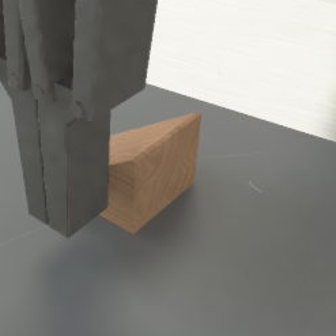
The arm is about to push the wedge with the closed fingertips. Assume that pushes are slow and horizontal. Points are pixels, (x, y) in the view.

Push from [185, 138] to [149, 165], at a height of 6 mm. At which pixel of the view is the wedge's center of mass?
[133, 166]

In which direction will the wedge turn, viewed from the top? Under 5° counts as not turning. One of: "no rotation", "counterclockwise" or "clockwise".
no rotation
